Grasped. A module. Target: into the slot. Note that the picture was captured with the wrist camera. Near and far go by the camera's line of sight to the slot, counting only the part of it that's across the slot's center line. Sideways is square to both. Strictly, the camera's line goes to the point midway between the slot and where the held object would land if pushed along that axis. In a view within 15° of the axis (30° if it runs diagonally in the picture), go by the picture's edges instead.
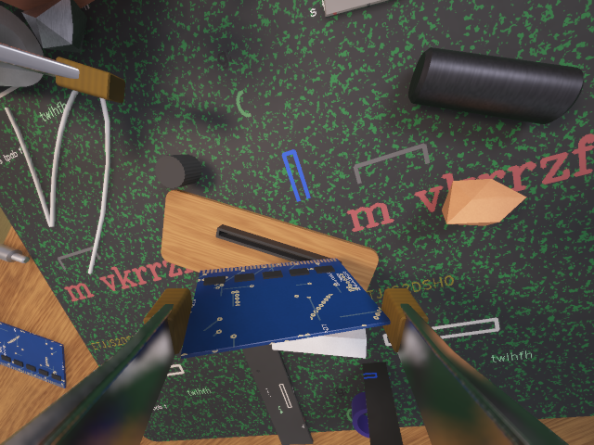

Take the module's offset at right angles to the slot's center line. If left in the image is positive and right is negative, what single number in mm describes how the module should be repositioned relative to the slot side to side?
+1.7 mm
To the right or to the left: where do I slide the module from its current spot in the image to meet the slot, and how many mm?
To the left, 1.7 mm
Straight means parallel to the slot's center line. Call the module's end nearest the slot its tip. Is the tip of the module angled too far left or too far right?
Too far left
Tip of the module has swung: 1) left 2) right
1
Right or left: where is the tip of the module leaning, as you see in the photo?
left
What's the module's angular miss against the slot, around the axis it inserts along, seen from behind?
13.4 degrees counterclockwise
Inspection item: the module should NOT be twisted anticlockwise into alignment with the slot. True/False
True
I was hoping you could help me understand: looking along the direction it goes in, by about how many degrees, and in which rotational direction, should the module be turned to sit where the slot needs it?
13.4° clockwise
